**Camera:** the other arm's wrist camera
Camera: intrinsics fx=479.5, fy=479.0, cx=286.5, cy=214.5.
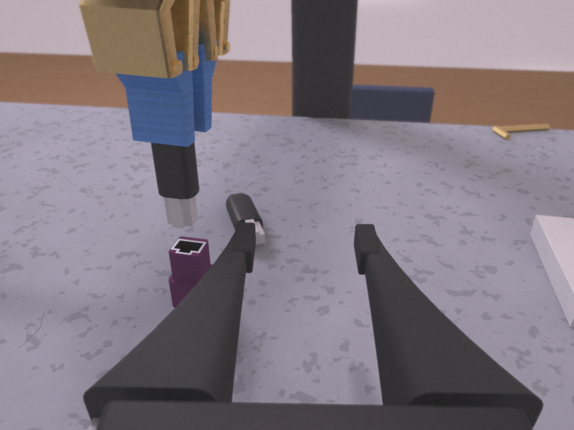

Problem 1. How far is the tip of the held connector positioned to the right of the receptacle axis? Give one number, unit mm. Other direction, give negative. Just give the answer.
-1
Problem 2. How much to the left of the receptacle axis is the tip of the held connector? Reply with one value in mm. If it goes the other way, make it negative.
1
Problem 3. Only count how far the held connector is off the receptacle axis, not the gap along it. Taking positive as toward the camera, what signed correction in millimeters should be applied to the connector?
-2 mm
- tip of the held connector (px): (183, 221)
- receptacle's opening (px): (188, 245)
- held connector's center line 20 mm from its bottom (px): (177, 182)
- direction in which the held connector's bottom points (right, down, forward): [0.00, 0.86, 0.51]
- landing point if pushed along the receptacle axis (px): (186, 248)
